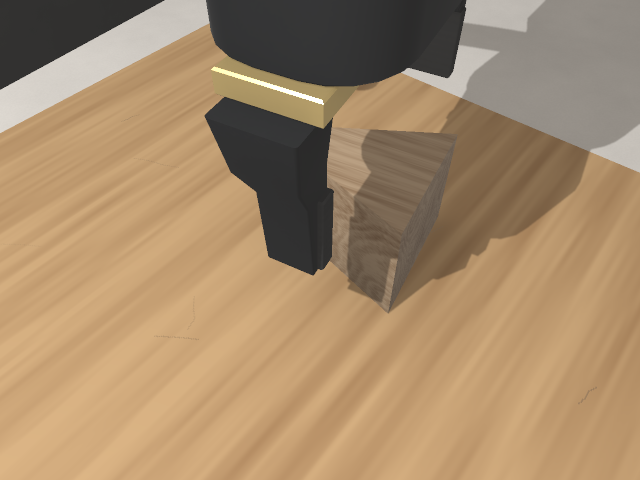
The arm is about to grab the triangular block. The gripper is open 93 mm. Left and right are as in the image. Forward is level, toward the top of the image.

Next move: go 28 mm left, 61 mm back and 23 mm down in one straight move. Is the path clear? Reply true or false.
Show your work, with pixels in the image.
Path of the gripper's tip: (375, 145) to (281, 355)
Height above the table: 44 mm to 21 mm
After 31 mm, a finger hits the triangular block at (420, 132).
Answer: false
